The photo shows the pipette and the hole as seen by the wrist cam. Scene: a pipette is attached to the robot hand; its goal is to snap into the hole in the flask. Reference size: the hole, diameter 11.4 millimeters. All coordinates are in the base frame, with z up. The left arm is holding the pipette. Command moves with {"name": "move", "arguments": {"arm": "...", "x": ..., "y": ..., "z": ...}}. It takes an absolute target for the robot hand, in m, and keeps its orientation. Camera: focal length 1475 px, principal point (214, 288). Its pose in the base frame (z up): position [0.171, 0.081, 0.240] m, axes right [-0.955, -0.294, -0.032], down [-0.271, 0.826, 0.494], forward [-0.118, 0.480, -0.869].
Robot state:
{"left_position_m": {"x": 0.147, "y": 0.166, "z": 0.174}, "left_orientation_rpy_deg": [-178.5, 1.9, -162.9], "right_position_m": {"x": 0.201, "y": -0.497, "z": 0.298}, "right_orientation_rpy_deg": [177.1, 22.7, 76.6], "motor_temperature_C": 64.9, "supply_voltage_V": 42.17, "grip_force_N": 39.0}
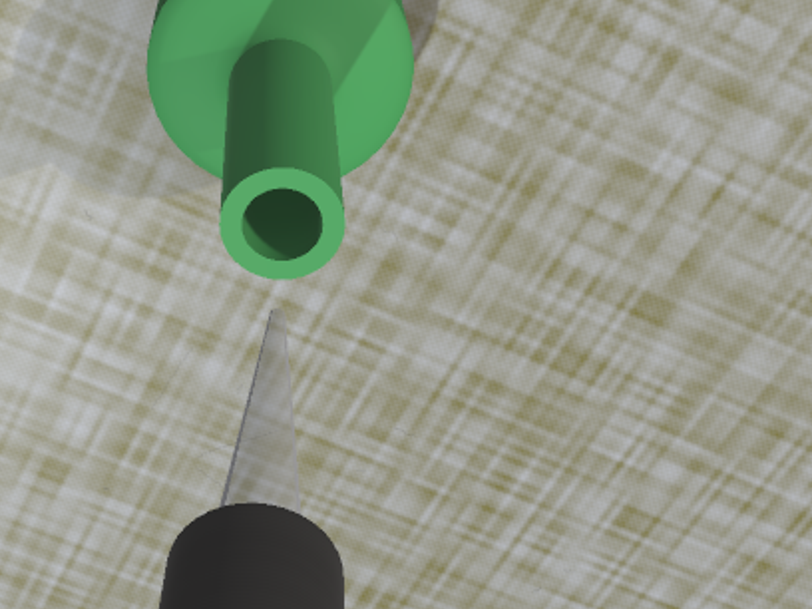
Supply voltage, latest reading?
42.17 V
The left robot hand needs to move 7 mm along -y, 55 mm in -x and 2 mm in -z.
{"name": "move", "arguments": {"arm": "left", "x": 0.092, "y": 0.159, "z": 0.172}}
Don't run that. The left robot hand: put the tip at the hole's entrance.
{"name": "move", "arguments": {"arm": "left", "x": 0.146, "y": 0.167, "z": 0.147}}
